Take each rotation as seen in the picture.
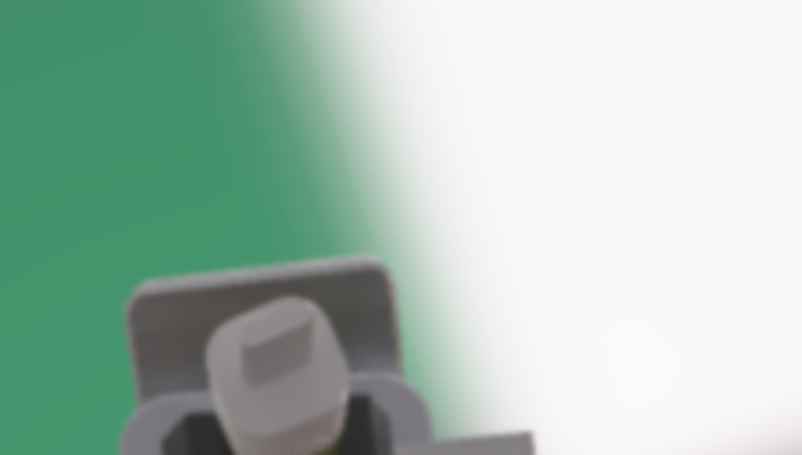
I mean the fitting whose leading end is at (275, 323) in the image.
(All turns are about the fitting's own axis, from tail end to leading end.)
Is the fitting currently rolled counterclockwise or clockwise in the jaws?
Counterclockwise
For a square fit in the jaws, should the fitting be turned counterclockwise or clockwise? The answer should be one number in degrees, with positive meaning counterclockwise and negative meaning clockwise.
-17
